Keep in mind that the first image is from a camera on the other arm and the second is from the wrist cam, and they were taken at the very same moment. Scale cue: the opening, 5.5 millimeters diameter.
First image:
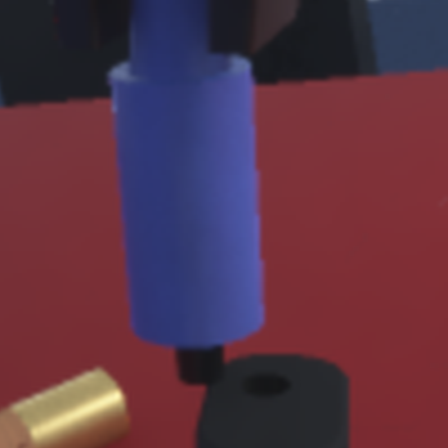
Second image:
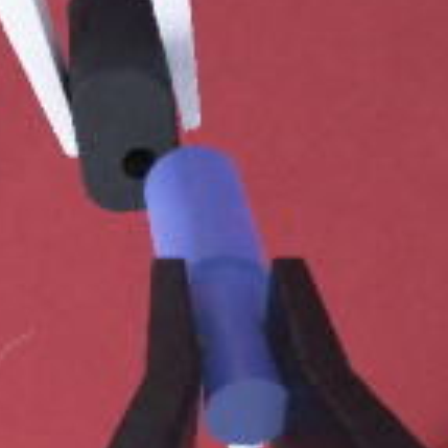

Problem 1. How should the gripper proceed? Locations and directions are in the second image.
Swing the held component's back end 2 degrees left, pivoting on its tip. Shift the held component 6.9 mm left and 1.3 mm to the near side. Then slide it straight in.
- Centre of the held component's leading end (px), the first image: (201, 376)
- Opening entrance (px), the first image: (264, 384)
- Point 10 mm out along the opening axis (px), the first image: (264, 297)
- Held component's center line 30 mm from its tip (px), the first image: (183, 103)
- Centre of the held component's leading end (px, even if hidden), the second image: (186, 165)
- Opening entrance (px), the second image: (139, 163)
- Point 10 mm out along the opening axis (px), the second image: (143, 199)
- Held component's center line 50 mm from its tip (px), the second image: (241, 383)
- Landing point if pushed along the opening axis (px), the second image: (186, 164)
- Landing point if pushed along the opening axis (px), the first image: (201, 378)

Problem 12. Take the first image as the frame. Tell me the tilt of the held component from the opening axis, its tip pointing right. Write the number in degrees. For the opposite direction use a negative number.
2

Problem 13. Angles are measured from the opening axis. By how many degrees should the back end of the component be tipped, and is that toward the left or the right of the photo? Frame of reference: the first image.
2°, toward the right.
